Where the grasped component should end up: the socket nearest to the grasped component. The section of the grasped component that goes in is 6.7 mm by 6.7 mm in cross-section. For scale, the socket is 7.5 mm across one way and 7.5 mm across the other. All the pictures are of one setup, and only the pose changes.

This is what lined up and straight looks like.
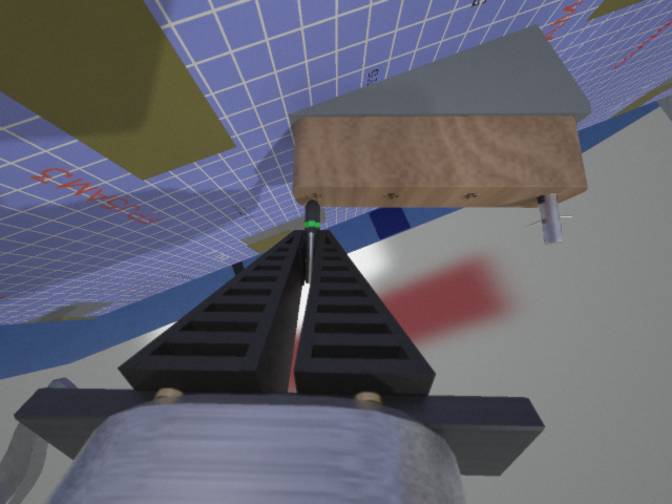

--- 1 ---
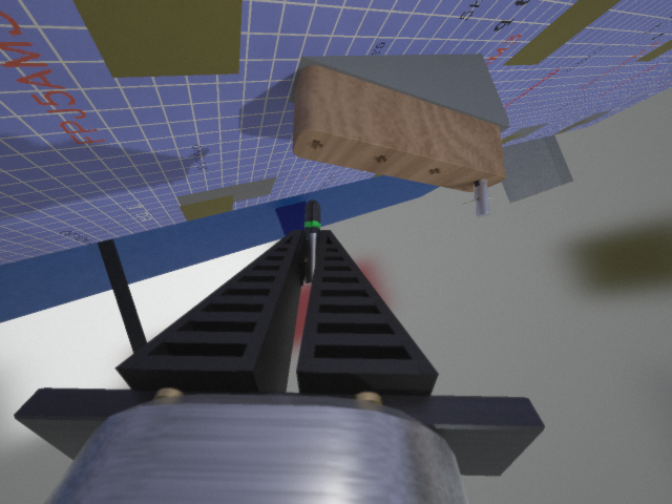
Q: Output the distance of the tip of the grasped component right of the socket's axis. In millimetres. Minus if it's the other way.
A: 0.0
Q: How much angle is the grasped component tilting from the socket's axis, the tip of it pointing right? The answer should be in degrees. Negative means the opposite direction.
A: 0
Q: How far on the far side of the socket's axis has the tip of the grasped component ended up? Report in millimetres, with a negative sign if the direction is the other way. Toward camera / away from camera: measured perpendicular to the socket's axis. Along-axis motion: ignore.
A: 1.4

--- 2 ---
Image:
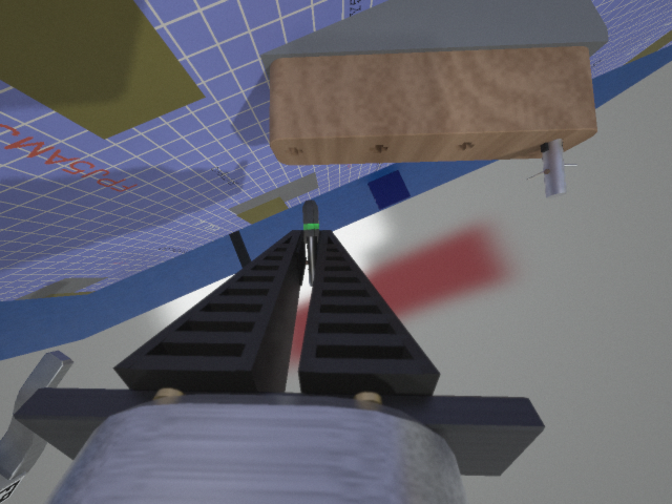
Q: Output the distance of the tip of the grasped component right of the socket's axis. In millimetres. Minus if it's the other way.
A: 6.7
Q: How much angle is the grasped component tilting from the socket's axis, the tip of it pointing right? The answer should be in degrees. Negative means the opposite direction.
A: -3
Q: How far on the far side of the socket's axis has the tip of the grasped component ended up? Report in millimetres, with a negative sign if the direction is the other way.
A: 6.9

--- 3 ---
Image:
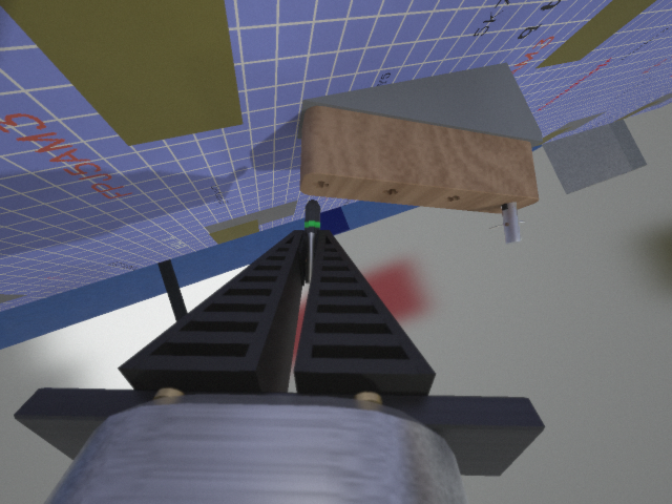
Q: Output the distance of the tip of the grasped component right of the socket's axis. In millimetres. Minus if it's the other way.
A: -3.2
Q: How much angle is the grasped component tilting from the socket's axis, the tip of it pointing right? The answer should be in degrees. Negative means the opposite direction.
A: 0
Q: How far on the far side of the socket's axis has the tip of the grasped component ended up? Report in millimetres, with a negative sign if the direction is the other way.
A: -0.5

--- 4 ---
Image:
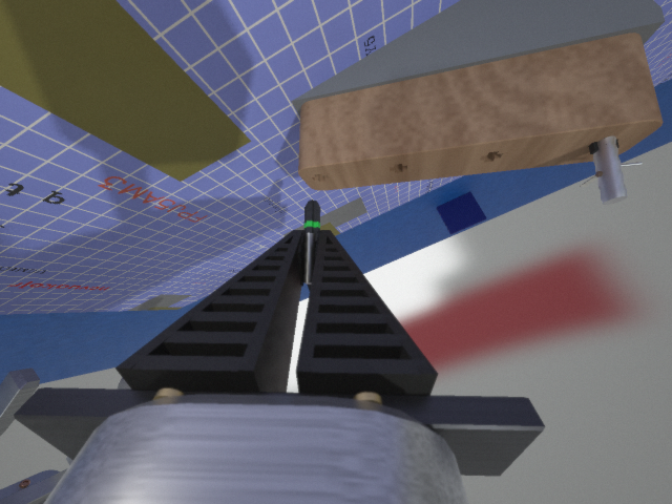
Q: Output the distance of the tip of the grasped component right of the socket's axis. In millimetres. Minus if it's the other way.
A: -3.3
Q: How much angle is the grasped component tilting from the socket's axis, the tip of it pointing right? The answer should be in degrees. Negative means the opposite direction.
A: 0
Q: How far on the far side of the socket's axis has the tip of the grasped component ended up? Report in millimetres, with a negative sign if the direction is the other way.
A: 0.8
